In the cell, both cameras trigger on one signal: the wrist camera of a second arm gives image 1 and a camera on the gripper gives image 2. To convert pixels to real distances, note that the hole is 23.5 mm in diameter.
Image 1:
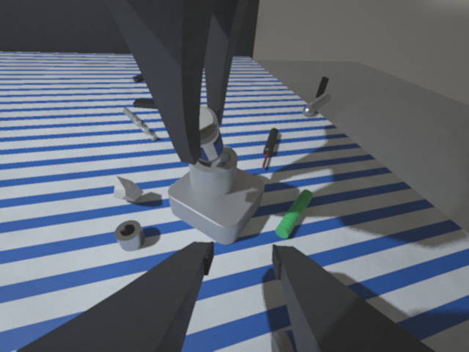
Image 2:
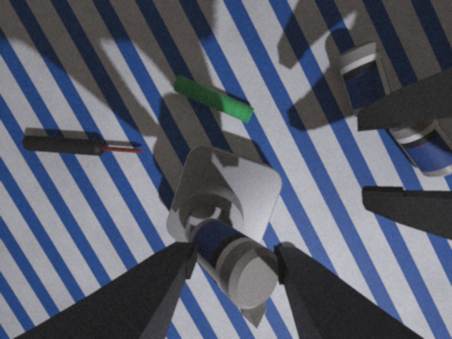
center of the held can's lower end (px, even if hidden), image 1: (209,149)
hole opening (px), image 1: (213,156)
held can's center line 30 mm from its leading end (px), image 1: (200,129)
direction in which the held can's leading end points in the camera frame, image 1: [0.06, 0.27, 0.96]
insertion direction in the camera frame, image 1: [-0.08, 0.74, 0.67]
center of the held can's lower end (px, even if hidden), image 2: (207,238)
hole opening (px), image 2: (208,229)
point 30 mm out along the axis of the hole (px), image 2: (197,258)
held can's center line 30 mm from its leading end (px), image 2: (243,268)
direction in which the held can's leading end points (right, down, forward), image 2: [-0.50, -0.09, 0.86]
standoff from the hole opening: 6 mm
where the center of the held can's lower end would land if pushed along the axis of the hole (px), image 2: (209,234)
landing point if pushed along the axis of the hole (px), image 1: (209,156)
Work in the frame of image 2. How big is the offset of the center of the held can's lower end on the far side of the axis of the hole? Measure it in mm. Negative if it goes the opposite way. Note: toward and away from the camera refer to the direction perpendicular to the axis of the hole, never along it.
2
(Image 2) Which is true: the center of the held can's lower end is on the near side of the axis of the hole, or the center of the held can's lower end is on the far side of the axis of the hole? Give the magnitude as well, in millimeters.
far side, 2 mm
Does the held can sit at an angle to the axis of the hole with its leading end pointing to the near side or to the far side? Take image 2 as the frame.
far side
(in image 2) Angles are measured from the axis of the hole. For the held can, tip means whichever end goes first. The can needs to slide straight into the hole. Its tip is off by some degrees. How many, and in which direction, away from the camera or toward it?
12 degrees, away from the camera.
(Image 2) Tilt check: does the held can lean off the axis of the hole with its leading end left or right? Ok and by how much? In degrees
left, 31°
